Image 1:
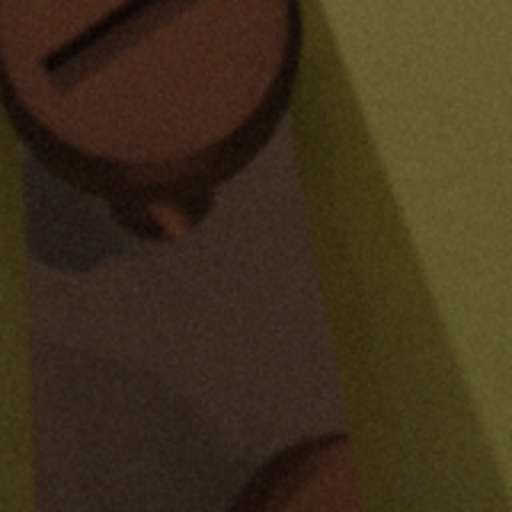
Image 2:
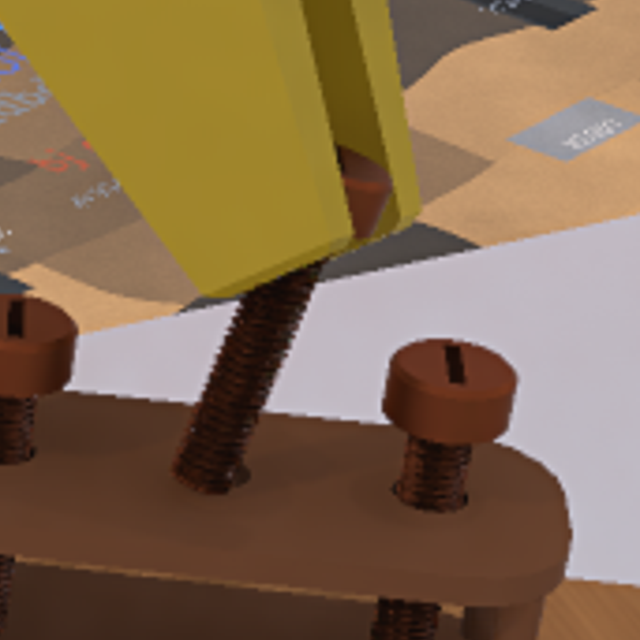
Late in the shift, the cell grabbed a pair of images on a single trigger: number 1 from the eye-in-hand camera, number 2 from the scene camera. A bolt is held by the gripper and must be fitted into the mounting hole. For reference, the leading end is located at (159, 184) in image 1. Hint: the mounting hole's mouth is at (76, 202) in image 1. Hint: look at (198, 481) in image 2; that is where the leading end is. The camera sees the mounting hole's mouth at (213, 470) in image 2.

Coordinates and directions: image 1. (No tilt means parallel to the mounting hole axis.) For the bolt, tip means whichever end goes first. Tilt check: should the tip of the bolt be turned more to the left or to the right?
left

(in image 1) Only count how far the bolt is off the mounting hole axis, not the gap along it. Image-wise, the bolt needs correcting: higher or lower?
Lower

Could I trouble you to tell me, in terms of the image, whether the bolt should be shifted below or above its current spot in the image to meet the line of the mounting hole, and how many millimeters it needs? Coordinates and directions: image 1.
Below, 1.2 mm

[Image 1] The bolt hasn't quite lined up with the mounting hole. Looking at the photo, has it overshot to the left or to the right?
It has overshot to the right.

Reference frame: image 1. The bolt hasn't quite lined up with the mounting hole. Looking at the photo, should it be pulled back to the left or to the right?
It should be pulled back to the left.

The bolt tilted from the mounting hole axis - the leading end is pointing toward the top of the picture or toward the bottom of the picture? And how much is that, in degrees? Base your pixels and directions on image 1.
7 degrees down

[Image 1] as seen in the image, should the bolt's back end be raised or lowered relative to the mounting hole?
it should be lowered.
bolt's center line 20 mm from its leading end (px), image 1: (152, 122)
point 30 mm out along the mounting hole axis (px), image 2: (248, 252)
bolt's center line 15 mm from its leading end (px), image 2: (244, 372)
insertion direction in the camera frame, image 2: [-0.04, 0.86, 0.50]
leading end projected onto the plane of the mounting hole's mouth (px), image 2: (197, 489)
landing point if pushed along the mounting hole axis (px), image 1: (155, 184)
